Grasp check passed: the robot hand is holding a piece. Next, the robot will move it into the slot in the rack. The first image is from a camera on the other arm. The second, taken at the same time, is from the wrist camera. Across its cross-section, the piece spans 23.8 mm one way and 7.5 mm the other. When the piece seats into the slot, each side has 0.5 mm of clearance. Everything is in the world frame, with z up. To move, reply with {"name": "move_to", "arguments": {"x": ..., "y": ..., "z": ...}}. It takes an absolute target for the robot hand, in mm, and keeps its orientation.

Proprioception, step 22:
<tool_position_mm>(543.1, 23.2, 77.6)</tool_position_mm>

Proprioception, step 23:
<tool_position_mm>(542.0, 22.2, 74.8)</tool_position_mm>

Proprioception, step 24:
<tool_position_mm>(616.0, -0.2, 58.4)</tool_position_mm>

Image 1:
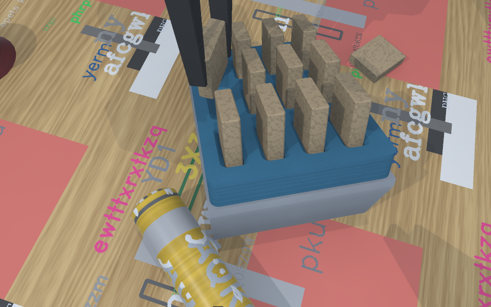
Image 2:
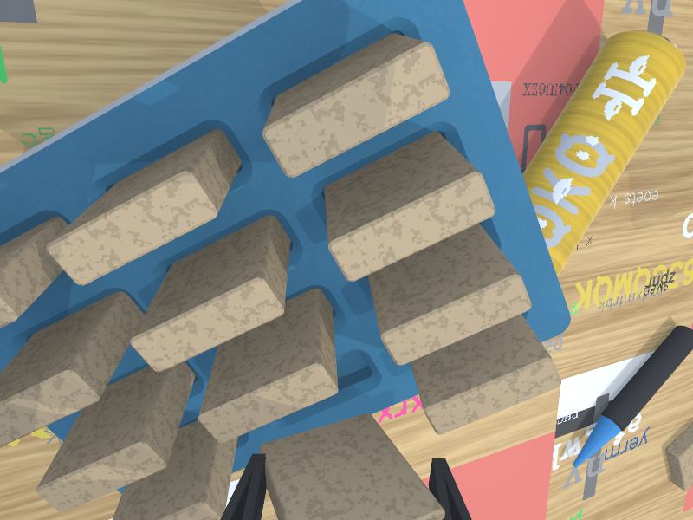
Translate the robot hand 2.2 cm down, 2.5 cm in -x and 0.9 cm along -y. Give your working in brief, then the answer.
Now at (616.0, -0.2, 58.4)
Move by (-25.0, -9.0, -22.0)
x: 616.0 - 25.0 = 591.0
y: -0.2 - 9.0 = -9.2
z: 58.4 - 22.0 = 36.4
Final answer: {"name": "move_to", "arguments": {"x": 591.0, "y": -9.2, "z": 36.4}}

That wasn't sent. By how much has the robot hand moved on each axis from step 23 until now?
(74.0, -22.4, -16.4)
